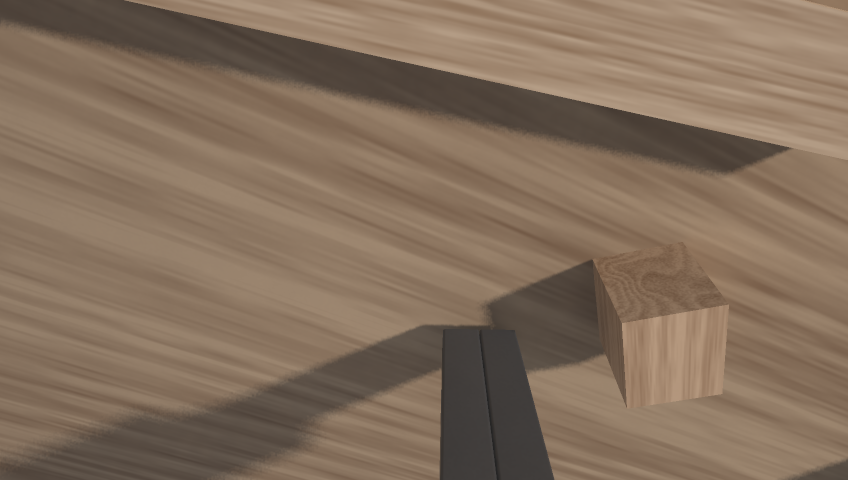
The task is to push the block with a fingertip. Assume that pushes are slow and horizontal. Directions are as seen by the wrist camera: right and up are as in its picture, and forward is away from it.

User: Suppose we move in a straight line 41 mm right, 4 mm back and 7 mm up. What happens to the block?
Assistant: It slides, and turns counterclockwise by about 30° (seen from above).
